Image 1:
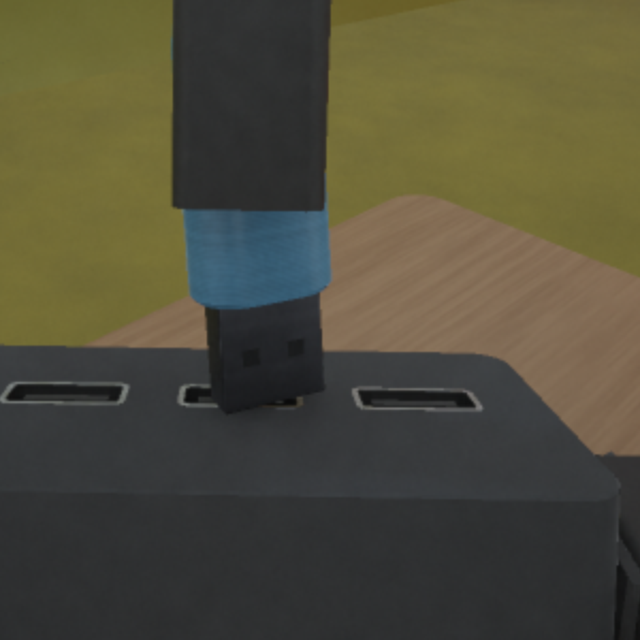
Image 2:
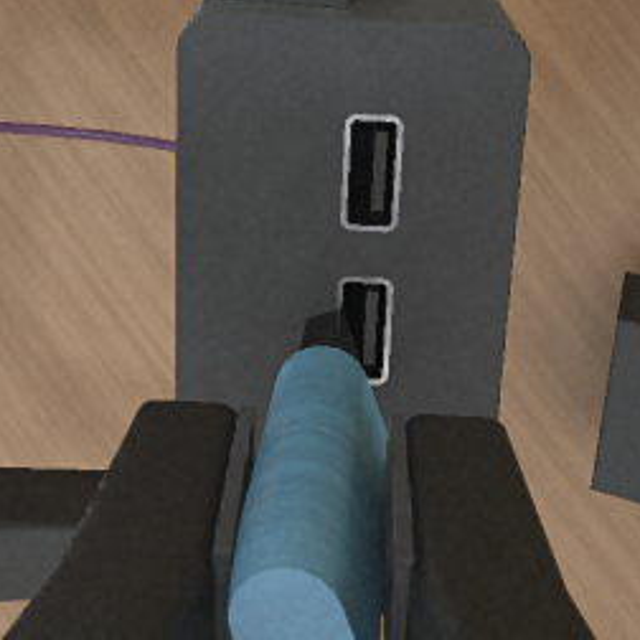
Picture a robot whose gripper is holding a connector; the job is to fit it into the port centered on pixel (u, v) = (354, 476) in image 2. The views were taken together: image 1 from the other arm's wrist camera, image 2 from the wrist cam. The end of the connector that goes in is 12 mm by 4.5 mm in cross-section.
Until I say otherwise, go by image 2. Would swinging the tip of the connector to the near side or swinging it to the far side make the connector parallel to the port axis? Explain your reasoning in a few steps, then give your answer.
If it were straight, the connector would be seen about 32° from end-on
It's seen about 28° from end-on
Its back end leans 32 - 28 = 4° to the near side, so its tip points to the far side
Final answer: near side
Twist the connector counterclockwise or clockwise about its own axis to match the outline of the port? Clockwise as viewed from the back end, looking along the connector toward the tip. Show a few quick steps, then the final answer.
Across its tip, its midline runs from (322, 363) to (358, 353)
Matched to the port, that would run from (321, 356) to (359, 360)
So it's rolled about 22° counterclockwise
Final answer: clockwise
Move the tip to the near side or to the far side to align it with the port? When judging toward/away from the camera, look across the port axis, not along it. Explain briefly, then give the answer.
Image 2: tip at (340, 358), port at (354, 476)
Image 1: tip at (268, 395), port at (415, 399)
Let g be the gap along the axis, d the offset away from image 2's camera, and s the offset to the right in image 2
s ≈ -1.9 mm
In image 2 it looks -12.6 mm out along the axis: 0.62 g + 0.79 d + 0.01 s = -12.6
In image 1 it looks -1.1 mm out along the axis: 0.94 g + 0.09 d + 0.34 s = -1.1
Solving: g = 1.1 mm, d = -16.8 mm
Final answer: far side
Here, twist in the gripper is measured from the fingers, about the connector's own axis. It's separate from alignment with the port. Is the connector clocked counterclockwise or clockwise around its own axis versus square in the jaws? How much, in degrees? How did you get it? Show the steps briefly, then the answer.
Across its tip, its midline runs from (322, 363) to (358, 353)
Square in the fingers, that would run from (321, 357) to (359, 360)
So it's rolled about 22° counterclockwise
Final answer: 22 degrees counterclockwise
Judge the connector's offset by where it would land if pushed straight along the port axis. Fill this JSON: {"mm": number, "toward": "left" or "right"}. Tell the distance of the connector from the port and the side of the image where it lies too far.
{"mm": 1.9, "toward": "left"}
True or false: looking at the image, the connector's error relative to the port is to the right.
False
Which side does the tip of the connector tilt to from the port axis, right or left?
right
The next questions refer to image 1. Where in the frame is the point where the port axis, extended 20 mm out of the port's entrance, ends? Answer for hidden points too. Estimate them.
(420, 224)
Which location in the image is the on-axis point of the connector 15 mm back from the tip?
(259, 263)
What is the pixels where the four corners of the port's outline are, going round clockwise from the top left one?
(356, 389), (465, 391), (478, 409), (363, 407)
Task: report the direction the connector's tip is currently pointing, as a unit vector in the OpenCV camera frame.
[0.07, 0.99, 0.12]
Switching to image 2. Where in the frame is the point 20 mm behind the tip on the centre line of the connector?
(326, 457)
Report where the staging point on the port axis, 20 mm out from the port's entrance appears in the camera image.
(354, 607)
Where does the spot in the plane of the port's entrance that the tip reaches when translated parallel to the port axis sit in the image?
(340, 353)
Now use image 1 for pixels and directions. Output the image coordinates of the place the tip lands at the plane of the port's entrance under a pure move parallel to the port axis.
(268, 405)
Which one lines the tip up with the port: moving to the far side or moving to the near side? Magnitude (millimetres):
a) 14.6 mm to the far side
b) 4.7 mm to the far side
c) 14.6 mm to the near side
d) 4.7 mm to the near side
b
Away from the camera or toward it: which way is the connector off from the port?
toward
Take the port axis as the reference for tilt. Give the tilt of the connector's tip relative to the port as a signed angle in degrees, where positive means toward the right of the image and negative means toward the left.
+4°
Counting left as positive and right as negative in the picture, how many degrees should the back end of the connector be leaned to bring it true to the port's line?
-4°
